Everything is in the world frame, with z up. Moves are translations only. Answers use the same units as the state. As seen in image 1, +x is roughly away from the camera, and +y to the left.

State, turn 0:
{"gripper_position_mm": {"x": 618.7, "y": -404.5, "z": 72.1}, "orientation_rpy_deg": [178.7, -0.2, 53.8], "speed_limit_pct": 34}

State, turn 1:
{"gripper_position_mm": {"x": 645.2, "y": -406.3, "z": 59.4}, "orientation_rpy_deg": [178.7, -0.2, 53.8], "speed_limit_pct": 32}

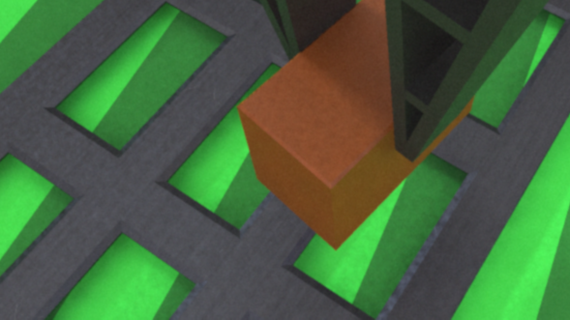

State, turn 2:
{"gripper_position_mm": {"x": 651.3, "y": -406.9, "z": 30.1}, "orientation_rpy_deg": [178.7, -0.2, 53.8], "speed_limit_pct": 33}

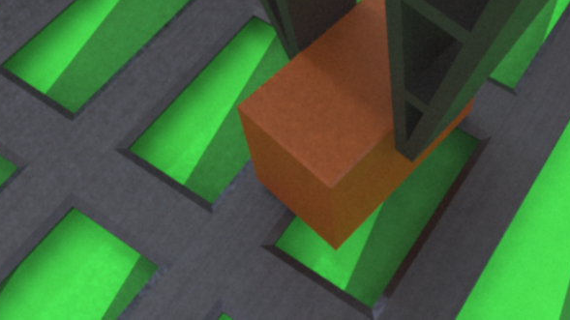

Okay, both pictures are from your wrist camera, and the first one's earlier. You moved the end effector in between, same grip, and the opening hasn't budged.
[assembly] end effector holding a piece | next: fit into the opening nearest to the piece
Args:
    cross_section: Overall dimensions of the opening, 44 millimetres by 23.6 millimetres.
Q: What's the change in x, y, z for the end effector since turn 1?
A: {"x": 6.1, "y": -0.6, "z": -29.3}
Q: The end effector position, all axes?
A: {"x": 651.3, "y": -406.9, "z": 30.1}
